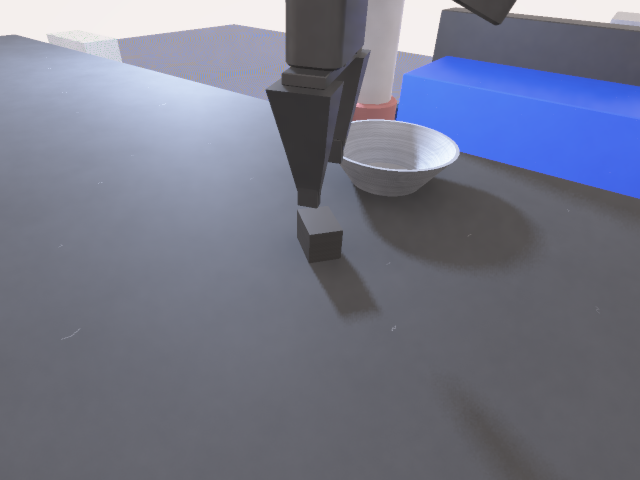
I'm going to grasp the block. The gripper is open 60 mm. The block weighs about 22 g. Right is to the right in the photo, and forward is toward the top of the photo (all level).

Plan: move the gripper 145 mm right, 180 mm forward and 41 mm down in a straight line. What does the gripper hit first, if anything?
The bowl
